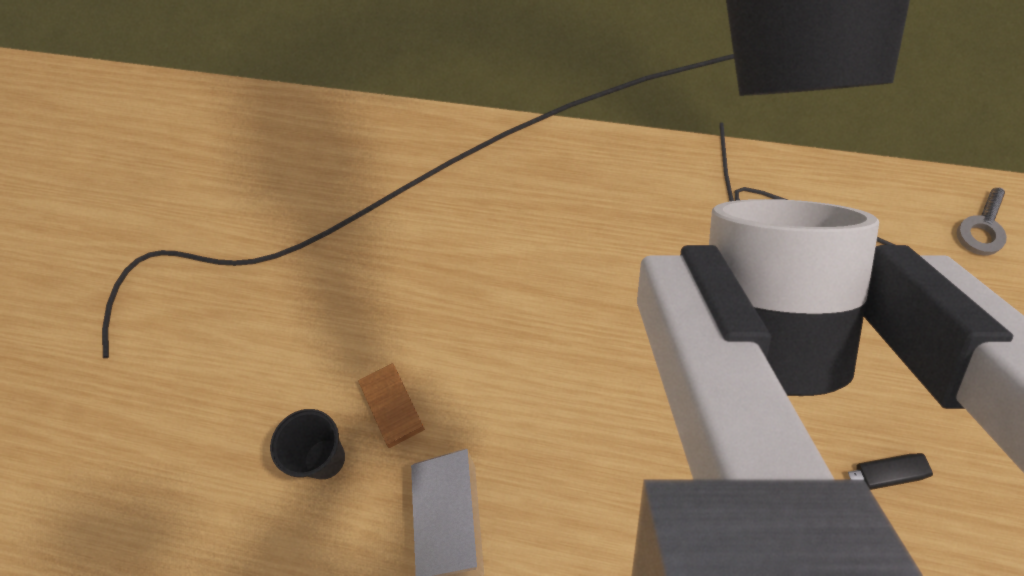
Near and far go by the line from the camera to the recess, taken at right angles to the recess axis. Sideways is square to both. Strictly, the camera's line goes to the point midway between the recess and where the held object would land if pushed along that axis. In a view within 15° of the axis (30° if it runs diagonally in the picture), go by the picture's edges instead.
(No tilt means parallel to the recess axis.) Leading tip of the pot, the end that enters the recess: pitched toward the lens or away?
Toward the lens

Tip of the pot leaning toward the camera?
Yes

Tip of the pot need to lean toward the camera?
No

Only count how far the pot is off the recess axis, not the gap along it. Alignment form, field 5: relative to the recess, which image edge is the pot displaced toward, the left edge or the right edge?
Right edge

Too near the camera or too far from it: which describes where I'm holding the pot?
Too near the camera.

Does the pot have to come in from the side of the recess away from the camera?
No

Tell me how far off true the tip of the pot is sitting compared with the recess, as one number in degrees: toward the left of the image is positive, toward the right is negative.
-5.5°
